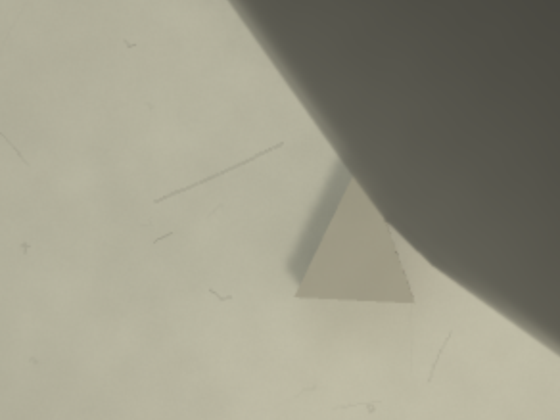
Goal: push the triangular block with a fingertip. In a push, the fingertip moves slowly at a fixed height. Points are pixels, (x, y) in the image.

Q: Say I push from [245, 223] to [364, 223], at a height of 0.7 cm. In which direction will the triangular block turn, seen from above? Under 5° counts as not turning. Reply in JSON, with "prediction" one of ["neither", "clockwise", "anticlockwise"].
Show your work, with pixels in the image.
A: In the image, it goes mostly right.
The center of mass is at [358, 252].
The push's line passes above the center of mass.
Pushing right, above the center of mass, turns it clockwise.
Answer: {"prediction": "clockwise"}
